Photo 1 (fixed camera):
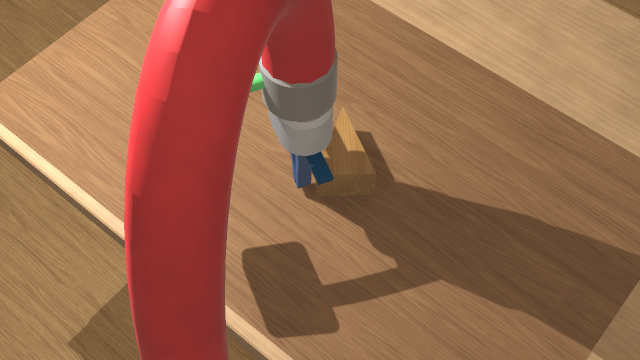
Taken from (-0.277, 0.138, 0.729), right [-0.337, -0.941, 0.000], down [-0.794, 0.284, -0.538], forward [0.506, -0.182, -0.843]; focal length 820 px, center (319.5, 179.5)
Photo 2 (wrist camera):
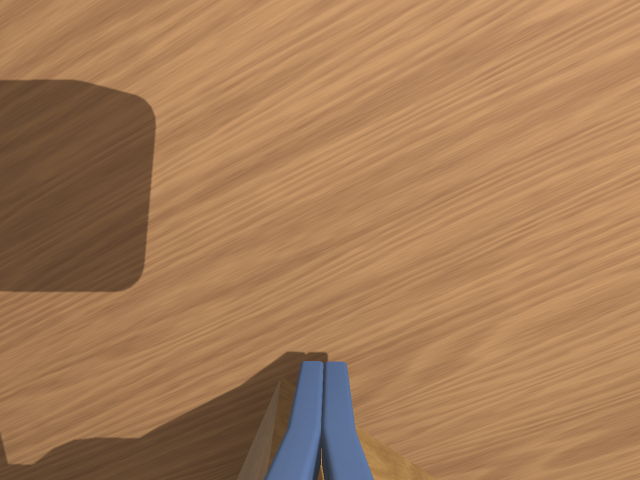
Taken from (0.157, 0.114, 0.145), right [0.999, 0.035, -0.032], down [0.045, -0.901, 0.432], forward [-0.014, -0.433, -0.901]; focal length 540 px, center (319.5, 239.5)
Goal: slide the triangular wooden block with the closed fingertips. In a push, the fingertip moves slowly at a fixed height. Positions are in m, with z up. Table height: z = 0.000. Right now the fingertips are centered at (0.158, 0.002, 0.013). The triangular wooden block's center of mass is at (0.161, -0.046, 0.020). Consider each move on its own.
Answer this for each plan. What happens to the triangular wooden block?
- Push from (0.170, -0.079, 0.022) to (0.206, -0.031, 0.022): It slides, and turns counterclockwise by about 40° (seen from above).
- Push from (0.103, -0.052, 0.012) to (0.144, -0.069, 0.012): It slides, and turns counterclockwise by about 35° (seen from above).
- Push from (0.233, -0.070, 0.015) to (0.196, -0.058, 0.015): It slides along with almost no turn.
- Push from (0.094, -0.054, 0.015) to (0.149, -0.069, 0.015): It slides, and turns counterclockwise by about 35° (seen from above).
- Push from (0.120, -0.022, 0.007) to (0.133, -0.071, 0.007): It slides, and turns counterclockwise by about 25° (seen from above).
